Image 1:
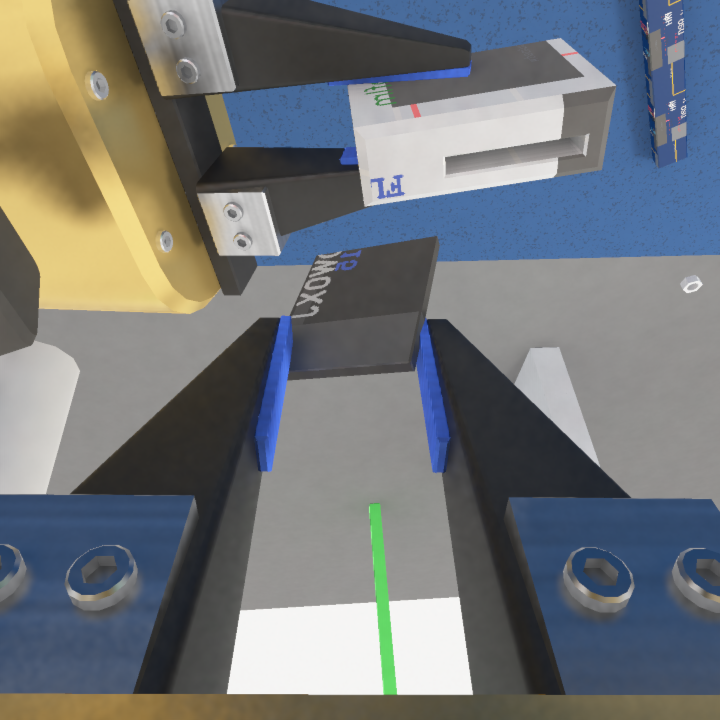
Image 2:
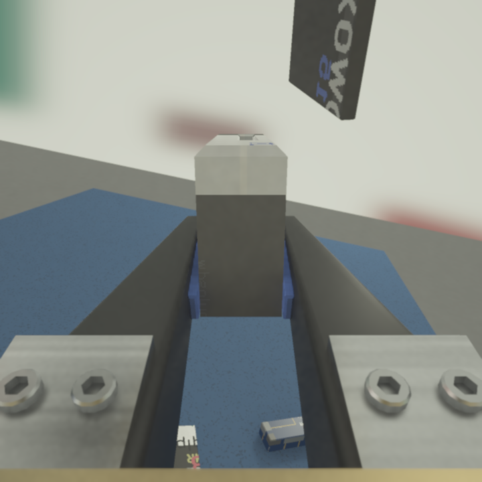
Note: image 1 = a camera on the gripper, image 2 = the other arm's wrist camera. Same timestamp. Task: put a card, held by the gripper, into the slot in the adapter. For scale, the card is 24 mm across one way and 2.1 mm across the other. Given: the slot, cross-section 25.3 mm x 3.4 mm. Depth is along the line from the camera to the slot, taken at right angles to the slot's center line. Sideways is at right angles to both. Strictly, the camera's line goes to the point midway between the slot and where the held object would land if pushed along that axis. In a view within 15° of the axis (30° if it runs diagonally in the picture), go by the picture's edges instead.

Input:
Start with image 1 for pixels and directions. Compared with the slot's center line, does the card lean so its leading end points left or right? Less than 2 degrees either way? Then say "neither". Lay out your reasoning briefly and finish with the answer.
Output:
Leading end at (376, 250)
30 mm back along its center line: (338, 363)
If it were straight, that would be at (393, 359)
The difference has a component of 52.1 px left
At about 6.48 px/mm, that's 52.1 / 6.48 = 8.0 mm
Its rear end leans asin(8.0 / 30) = 15° that way, so its leading end points right
Answer: Right

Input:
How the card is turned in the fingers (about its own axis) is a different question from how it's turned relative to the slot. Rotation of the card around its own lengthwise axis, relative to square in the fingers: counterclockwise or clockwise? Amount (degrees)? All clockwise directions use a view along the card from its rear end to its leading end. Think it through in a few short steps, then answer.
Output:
Across its leading end, its midline runs from (318, 259) to (438, 240)
Square in the fingers, that would run from (314, 241) to (439, 258)
So it's rolled about 19° counterclockwise
Answer: Counterclockwise, 19 degrees

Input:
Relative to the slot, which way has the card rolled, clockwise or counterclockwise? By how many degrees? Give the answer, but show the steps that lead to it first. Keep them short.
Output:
Across its leading end, its midline runs from (318, 259) to (438, 240)
Matched to the slot, that would run from (315, 249) to (440, 250)
So it's rolled about 11° counterclockwise
Answer: Counterclockwise, 11 degrees

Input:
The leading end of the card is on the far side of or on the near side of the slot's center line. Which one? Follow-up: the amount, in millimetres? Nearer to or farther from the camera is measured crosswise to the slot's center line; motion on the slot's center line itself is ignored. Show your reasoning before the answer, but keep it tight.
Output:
Image 1: leading end at (376, 250), slot at (515, 156)
Image 2: leading end at (316, 98), slot at (246, 136)
Let g be the gap along the axis, d the offset away from image 1's camera, and s the offset to the right in image 1
s ≈ -29.2 mm
In image 1 it looks -0.6 mm out along the axis: 0.5 g + 0.84 d + 0.23 s = -0.6
In image 2 it looks 5.9 mm out along the axis: 1.0 g + 0.01 d + 0.05 s = 5.9
Solving: g = 7.3 mm, d = 2.9 mm
Answer: Far side, 2.9 mm
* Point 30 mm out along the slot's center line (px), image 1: (570, 245)
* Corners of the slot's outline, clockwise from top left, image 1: (445, 158), (586, 136), (583, 154), (446, 176)
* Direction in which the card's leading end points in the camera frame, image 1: [0.21, -0.71, 0.68]
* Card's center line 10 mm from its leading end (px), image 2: (324, 26)
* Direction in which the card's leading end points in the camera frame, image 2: [-0.01, 0.83, 0.56]
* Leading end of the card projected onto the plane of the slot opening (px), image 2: (313, 145)
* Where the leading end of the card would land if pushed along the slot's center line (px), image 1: (372, 229)
